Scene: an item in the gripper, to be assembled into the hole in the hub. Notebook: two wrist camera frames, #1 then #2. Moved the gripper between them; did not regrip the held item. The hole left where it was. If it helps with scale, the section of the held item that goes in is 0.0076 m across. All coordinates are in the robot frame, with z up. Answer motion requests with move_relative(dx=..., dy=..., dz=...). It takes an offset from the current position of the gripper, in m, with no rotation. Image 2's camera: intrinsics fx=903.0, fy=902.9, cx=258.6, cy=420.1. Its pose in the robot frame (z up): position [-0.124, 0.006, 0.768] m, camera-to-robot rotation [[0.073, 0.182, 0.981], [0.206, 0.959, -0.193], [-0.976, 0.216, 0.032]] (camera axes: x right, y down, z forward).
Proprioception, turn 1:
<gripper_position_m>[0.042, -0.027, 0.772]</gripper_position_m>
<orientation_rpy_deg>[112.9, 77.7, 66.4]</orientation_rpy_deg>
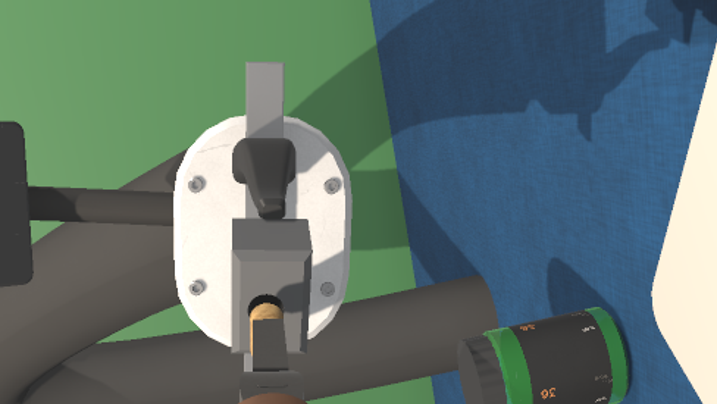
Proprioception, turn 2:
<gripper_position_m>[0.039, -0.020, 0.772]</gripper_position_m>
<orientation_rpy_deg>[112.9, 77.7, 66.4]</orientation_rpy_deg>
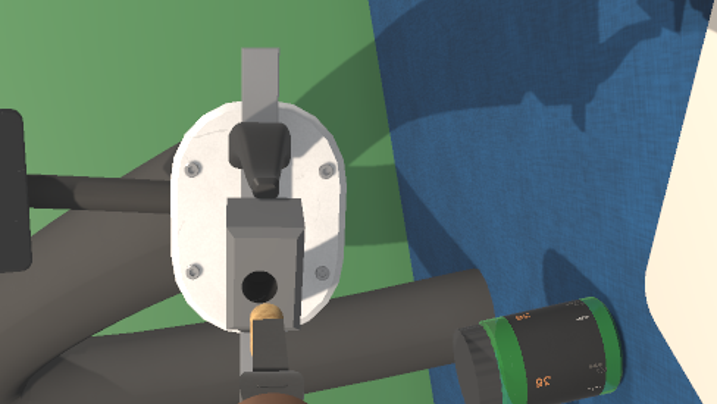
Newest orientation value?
[112.9, 77.7, 66.4]

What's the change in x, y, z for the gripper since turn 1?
[-0.003, 0.007, 0.000]
